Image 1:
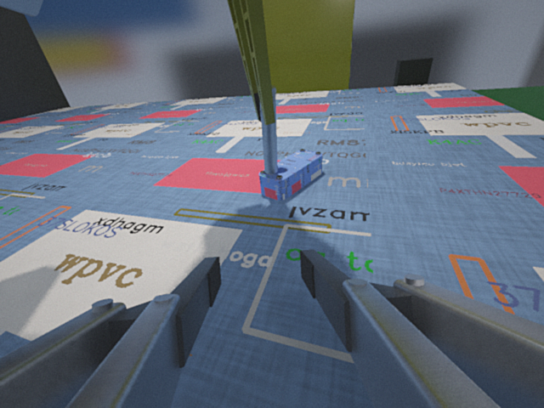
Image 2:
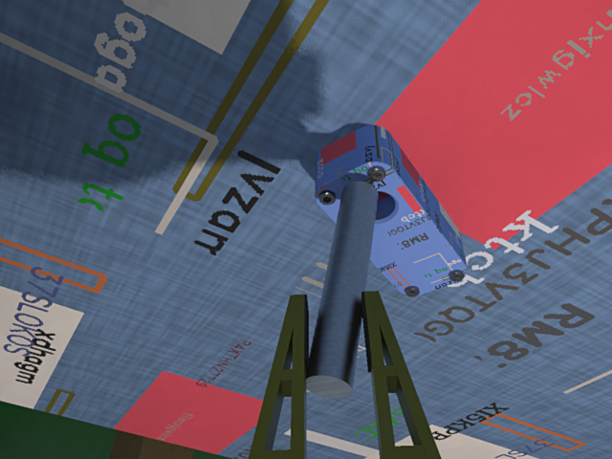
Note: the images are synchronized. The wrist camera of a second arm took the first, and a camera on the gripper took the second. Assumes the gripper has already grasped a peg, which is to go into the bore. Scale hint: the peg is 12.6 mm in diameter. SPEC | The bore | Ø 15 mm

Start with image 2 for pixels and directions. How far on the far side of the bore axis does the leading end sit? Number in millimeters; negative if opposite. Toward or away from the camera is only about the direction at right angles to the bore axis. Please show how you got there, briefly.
Image 2: leading end at (360, 194), bore at (375, 208)
Image 1: leading end at (271, 170), bore at (279, 169)
Let g be the gap along the axis, d the offset away from image 2's camera, and s the offset to the right in image 2
s ≈ -5.0 mm
In image 2 it looks -5.1 mm out along the axis: 0.7 g + 0.71 d + 0.01 s = -5.1
In image 1 it looks -8.3 mm across the axis (right is positive): 0.93 d - 0.37 s = -8.3
Solving: g = 3.9 mm, d = -10.9 mm
Answer: -10.9

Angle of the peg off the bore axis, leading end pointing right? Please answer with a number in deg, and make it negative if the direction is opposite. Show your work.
Leading end at (360, 194)
50 mm back along its center line: (340, 313)
If it were straight, that would be at (365, 315)
The difference has a component of 25.4 px left
At about 3.52 px/mm, that's 25.4 / 3.52 = 7.2 mm
Its rear end leans asin(7.2 / 50) = 8° that way, so its leading end points right
Answer: +8

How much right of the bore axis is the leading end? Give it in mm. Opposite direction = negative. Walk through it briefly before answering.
Leading end at (360, 194), bore at (375, 208)
Gap along the axis ≈ 3.9 mm
Pushed straight in, it lands at (359, 187)
Its miss has a component of 14.1 px left
Scale that way ≈ 2.8 px/mm
Offset = 14.1 / 2.8 = 5.0 mm
Answer: -5.0
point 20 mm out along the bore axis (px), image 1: (278, 150)
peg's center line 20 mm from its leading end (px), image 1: (270, 151)
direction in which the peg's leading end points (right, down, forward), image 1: [0.06, 0.77, 0.64]
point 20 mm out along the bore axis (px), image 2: (378, 249)
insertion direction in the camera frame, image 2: [0.04, -0.73, 0.68]
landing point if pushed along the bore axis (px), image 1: (271, 174)

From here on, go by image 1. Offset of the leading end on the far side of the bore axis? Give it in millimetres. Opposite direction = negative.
-8.5

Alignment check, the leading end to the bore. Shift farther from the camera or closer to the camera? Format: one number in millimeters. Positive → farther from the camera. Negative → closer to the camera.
+8.5
